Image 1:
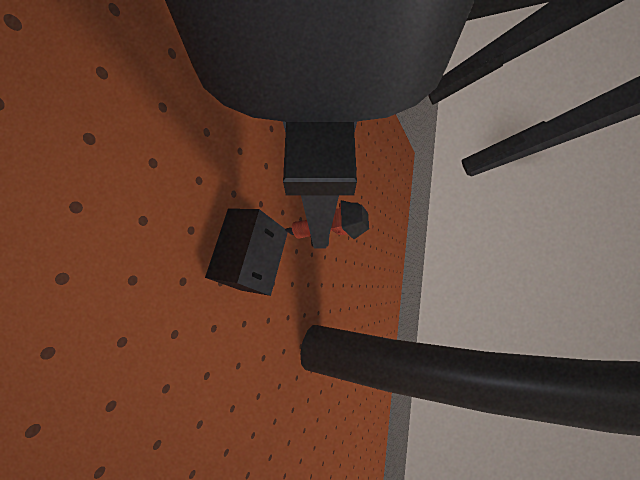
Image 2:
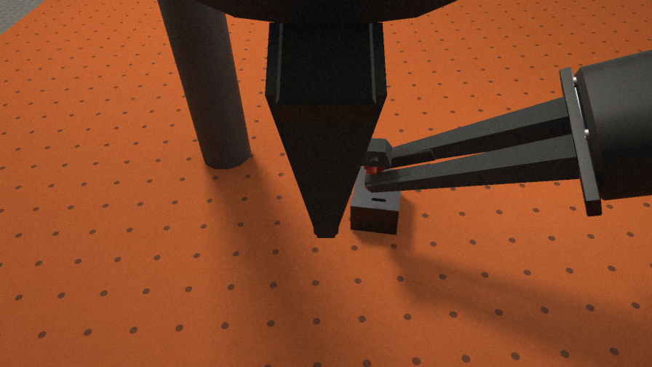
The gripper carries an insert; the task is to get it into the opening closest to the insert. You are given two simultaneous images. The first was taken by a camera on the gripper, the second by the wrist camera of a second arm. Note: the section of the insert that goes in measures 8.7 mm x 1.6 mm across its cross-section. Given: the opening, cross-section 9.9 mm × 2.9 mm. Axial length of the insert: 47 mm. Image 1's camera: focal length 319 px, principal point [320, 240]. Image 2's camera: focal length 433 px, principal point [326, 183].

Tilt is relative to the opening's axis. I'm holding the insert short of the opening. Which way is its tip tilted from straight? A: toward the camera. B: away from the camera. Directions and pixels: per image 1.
A

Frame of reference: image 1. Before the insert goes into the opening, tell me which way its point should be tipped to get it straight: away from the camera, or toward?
Away

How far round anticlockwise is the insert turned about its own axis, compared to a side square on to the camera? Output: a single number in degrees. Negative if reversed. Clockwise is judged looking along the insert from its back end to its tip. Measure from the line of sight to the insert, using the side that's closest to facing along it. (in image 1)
-24.6

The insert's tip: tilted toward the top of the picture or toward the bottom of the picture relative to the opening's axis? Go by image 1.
Down

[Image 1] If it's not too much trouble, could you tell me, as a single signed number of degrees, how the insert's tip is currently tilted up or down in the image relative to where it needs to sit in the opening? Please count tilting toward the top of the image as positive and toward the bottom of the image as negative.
-12.8°

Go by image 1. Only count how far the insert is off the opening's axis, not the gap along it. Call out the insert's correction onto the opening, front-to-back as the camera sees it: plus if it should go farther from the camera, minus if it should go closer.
-4.2 mm

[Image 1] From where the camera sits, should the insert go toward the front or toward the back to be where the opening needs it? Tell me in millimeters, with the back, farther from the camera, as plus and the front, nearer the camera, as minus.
-4.2 mm
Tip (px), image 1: [288, 231]
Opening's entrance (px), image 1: [269, 233]
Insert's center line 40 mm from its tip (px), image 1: [353, 219]
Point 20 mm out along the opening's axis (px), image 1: [298, 234]
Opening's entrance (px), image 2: [378, 199]
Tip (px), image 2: [373, 190]
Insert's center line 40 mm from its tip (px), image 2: [375, 152]
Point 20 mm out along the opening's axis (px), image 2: [380, 177]
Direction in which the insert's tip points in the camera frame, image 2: [0.07, 0.57, 0.82]
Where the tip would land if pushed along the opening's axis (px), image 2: [373, 202]
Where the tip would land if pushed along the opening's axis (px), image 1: [273, 230]

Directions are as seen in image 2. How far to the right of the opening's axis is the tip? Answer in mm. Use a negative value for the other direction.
-3.6

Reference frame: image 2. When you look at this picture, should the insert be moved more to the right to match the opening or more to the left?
right

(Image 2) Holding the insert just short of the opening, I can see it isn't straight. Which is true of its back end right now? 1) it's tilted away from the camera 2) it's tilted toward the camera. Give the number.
2

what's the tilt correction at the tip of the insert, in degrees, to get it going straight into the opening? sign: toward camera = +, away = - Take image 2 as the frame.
+13.4°
